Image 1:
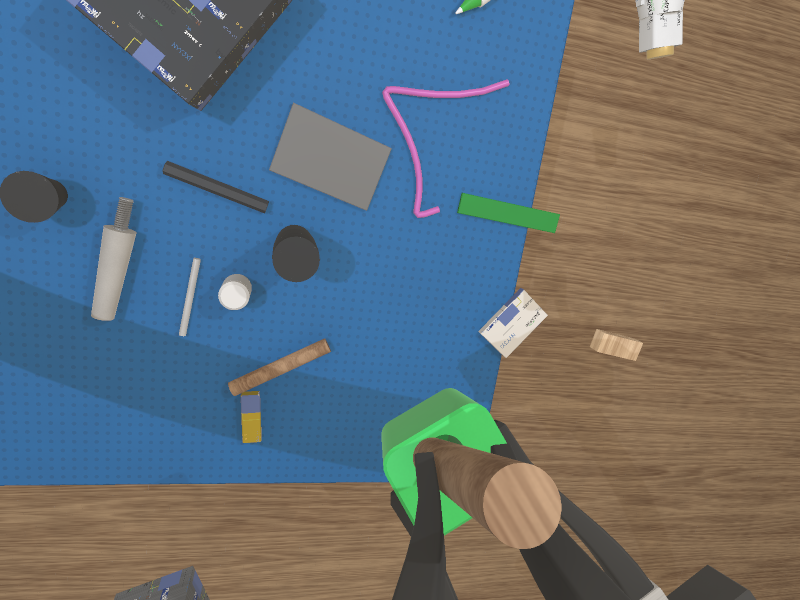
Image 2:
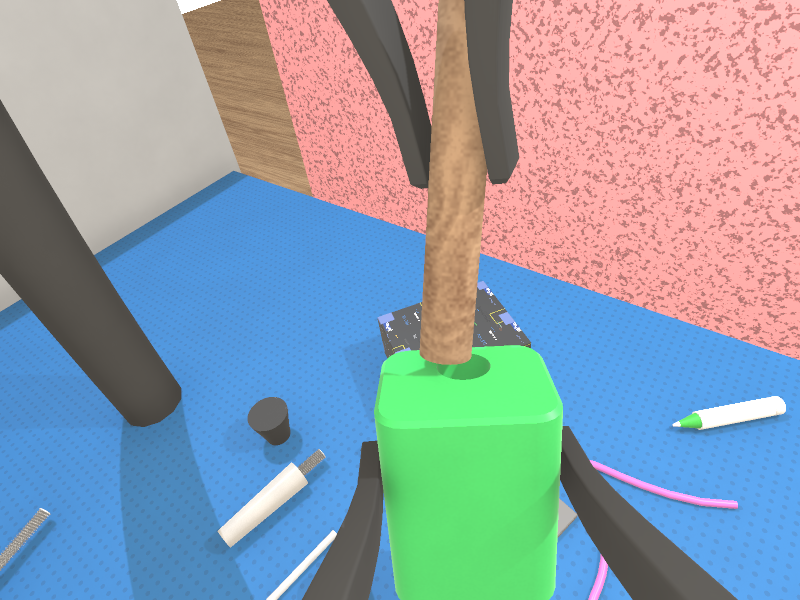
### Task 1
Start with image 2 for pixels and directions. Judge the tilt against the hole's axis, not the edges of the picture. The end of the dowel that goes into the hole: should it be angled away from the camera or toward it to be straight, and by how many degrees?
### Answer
Away from the camera, 6°

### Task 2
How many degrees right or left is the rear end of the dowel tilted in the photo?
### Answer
7° right.

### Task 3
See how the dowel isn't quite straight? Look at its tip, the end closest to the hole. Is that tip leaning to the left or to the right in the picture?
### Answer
Left

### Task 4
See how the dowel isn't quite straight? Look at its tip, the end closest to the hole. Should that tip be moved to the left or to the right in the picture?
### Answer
Right

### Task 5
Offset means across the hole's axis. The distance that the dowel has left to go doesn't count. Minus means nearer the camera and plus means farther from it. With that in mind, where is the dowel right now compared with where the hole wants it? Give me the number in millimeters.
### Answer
+2.0 mm

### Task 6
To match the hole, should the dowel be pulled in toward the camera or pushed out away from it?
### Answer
Pulled in

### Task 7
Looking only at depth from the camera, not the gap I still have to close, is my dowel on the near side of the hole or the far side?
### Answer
It's on the far side.

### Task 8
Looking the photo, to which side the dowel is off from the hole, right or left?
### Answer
Left

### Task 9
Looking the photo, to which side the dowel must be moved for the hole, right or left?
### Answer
Right

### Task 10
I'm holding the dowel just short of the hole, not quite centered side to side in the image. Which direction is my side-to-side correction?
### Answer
Rightward.
